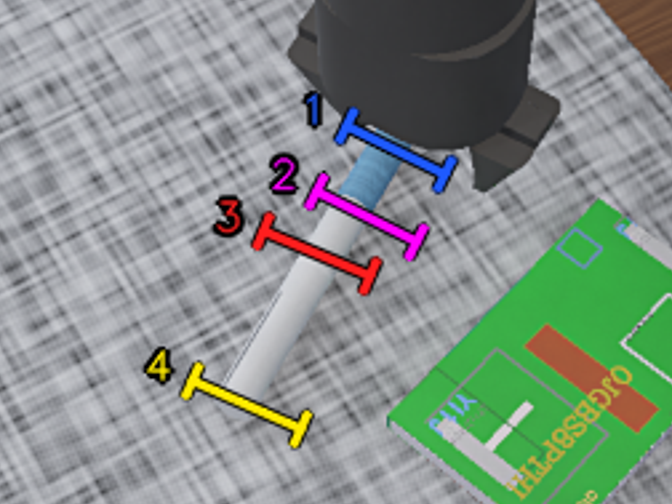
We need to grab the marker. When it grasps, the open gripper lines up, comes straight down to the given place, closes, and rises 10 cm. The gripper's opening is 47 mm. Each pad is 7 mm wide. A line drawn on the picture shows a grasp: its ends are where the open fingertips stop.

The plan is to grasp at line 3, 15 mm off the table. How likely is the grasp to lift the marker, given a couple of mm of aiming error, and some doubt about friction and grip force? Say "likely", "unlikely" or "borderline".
unlikely
